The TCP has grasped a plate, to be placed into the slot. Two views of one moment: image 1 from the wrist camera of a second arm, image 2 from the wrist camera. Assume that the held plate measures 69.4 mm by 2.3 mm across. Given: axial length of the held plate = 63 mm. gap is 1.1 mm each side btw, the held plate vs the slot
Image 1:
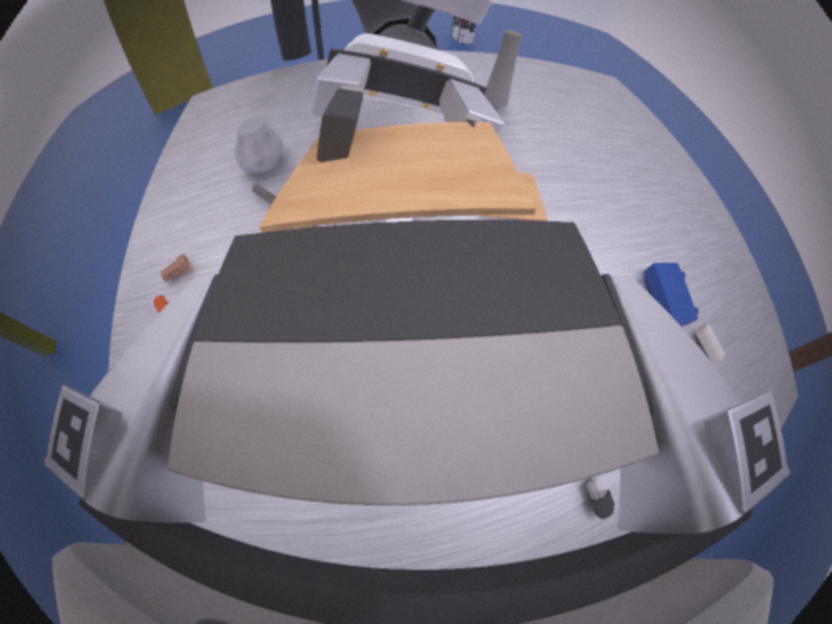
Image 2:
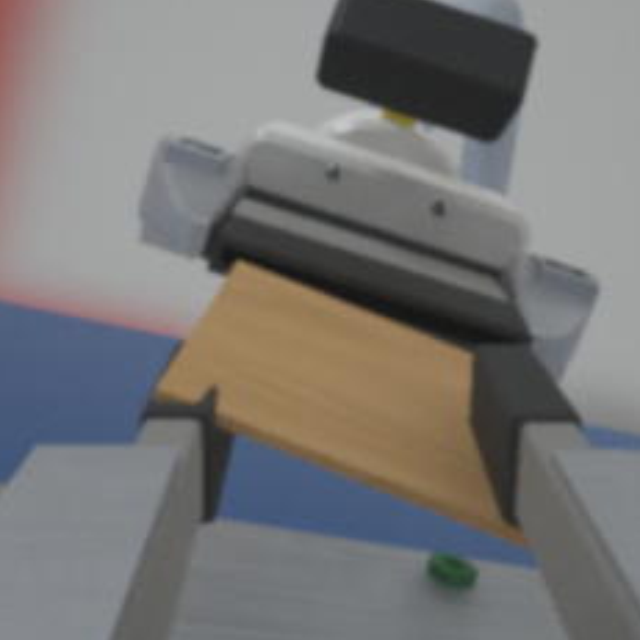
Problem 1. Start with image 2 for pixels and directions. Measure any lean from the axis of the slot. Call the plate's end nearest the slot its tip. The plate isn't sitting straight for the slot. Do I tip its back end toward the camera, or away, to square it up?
Toward

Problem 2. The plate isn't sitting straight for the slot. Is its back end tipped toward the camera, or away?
Away

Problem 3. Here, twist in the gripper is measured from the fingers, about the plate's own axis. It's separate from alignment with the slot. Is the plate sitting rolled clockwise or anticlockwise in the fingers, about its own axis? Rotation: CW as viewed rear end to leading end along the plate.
Clockwise

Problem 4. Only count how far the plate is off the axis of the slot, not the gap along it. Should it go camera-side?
Yes.

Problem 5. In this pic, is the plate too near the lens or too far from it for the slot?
Too far

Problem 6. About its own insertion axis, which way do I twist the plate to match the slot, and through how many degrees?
Counterclockwise, through 4 degrees.

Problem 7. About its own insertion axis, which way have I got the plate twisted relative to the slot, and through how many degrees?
Clockwise, through 4 degrees.

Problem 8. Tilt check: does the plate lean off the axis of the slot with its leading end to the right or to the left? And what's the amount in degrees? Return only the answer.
Right, 4°

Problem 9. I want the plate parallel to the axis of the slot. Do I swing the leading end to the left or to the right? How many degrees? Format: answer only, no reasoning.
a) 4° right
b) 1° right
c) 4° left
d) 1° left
c

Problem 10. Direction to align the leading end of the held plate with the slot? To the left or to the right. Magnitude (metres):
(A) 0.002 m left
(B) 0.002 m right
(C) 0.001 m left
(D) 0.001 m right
A

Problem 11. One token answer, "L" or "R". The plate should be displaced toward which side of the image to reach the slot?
L

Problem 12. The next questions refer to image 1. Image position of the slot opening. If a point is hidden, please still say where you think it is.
[402, 237]

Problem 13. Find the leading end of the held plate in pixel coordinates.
[389, 215]

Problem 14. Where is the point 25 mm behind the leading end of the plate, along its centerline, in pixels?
[396, 167]

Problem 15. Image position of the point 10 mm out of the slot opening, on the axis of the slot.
[402, 208]

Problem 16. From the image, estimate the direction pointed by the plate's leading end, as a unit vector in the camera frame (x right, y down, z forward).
[0.00, 0.77, -0.63]

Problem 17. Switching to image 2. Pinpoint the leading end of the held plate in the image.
[384, 324]

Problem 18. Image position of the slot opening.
[370, 303]

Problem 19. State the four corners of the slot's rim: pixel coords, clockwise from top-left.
[223, 246], [521, 341], [514, 359], [218, 264]

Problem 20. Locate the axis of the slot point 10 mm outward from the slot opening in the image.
[372, 316]

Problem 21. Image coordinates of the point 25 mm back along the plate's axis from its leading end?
[382, 372]

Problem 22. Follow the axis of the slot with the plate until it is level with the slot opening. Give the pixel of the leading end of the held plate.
[382, 312]

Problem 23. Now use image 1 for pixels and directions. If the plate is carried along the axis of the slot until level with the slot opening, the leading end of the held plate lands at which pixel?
[388, 242]

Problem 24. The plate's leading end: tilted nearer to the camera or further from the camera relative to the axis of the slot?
Nearer

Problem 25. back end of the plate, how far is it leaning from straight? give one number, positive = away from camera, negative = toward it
+4°

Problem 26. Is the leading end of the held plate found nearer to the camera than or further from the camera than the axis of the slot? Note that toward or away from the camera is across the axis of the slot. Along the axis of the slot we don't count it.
Further

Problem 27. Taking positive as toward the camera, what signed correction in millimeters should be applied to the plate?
+1 mm

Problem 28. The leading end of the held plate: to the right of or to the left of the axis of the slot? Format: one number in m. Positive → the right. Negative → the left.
-0.003
